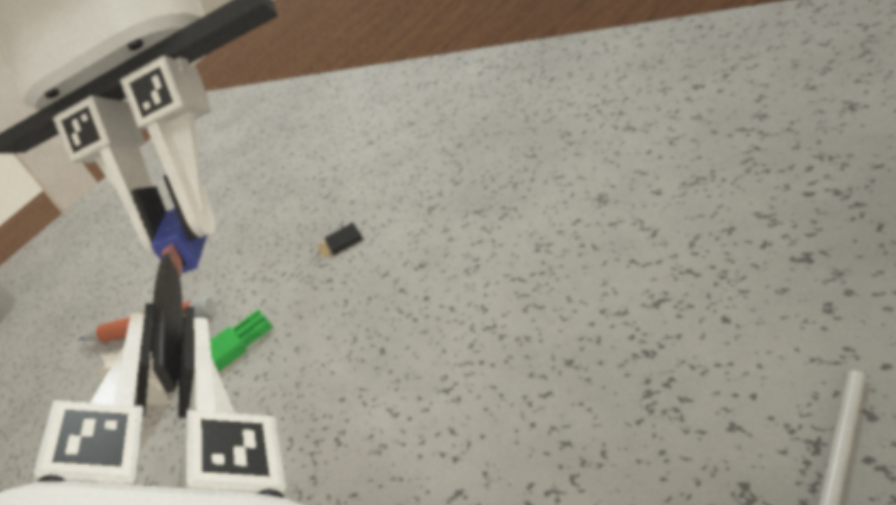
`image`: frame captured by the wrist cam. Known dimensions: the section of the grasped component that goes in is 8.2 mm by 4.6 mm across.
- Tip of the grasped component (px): (171, 255)
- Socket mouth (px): (174, 257)
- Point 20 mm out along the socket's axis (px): (159, 294)
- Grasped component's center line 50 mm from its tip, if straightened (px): (129, 363)
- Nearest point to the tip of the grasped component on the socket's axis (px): (173, 258)
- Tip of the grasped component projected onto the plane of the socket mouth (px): (171, 254)
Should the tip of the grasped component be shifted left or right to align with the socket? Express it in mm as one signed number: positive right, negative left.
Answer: 1.1
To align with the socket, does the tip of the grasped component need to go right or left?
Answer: Right
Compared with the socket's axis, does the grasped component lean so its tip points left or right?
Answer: Left
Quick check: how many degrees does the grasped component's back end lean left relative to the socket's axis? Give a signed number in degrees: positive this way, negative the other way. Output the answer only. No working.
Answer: -8
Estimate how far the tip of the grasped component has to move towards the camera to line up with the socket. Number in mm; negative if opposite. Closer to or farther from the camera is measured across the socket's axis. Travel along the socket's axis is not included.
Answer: -0.9
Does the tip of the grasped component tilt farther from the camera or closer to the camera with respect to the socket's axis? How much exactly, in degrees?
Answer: Farther, 11°
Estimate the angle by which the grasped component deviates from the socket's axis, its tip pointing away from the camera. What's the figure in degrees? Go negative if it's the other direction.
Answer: 11
